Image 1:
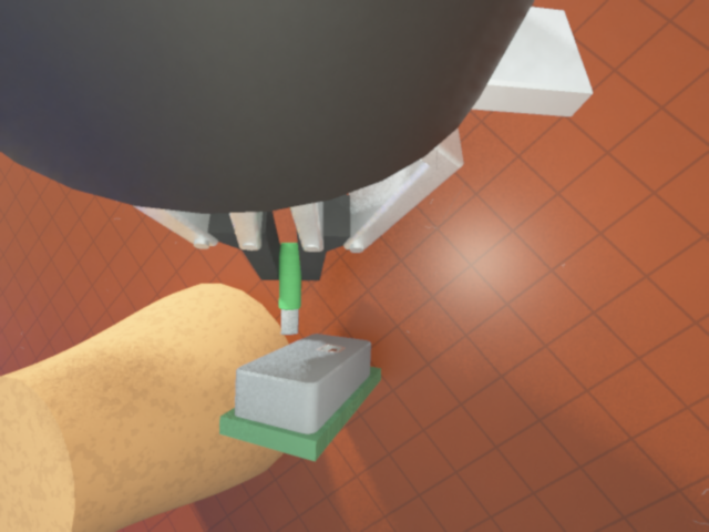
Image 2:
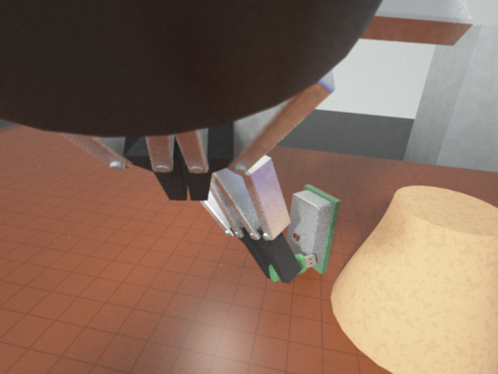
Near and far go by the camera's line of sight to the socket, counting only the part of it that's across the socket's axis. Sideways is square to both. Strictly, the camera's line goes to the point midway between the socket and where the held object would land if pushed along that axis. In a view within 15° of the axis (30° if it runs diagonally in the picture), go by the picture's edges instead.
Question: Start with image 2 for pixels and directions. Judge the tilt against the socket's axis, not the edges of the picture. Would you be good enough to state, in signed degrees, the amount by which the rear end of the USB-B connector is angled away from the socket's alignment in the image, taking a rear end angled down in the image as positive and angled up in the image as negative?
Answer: -3°

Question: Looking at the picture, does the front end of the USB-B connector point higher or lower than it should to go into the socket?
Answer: lower

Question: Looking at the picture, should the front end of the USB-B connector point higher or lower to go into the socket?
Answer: higher

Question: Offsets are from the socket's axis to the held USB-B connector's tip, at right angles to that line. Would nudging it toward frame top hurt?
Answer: No

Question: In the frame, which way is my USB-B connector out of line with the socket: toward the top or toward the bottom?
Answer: bottom

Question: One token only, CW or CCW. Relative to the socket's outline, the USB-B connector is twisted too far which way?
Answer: CCW

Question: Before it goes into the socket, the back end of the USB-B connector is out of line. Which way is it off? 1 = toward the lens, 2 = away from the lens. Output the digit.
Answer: 1

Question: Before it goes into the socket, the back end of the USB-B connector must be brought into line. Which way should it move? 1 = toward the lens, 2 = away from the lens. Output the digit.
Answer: 2

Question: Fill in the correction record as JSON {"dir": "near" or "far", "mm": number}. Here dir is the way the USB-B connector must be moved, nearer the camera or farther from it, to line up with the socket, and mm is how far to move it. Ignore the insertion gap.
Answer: {"dir": "far", "mm": 13}

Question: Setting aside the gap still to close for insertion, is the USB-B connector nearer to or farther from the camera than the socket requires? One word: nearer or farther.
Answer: nearer

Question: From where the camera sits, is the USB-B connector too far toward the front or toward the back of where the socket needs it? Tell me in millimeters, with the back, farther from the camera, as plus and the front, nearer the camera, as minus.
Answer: -13 mm
